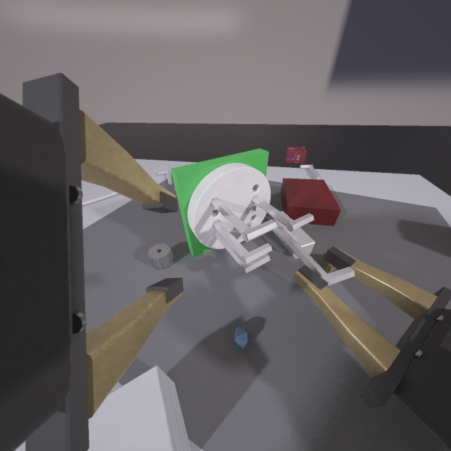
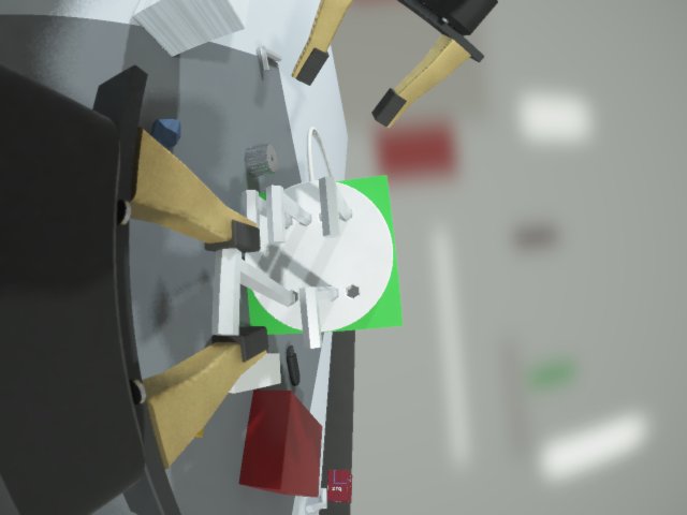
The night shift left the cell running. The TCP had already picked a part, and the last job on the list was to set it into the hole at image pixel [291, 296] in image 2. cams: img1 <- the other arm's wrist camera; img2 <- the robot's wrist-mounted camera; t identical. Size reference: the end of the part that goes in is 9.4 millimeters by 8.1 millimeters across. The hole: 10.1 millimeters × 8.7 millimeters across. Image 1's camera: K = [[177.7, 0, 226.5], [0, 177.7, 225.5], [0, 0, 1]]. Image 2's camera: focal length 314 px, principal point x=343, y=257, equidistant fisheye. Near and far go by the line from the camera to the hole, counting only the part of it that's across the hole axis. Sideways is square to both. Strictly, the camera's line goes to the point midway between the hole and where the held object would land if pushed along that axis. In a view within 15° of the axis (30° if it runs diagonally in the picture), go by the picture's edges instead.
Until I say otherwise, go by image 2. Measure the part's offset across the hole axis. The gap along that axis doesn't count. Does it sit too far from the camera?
No.
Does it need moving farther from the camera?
Yes.
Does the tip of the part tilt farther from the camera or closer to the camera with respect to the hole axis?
Farther
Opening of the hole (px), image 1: x=253, y=218
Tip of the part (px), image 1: x=278, y=228
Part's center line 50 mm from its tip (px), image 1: x=308, y=261
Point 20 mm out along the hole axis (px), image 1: x=263, y=226
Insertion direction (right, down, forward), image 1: [-0.51, -0.53, 0.67]
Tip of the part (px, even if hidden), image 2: x=288, y=299
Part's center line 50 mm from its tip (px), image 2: x=252, y=278
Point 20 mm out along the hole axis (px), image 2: x=281, y=297
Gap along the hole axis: 42.5 mm
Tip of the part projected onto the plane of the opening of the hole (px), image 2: x=307, y=296
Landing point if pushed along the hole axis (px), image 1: x=254, y=210
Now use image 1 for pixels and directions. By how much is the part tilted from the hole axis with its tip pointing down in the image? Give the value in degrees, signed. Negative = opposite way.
-8
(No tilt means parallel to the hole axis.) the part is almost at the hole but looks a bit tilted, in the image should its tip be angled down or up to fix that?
its tip should be angled down.
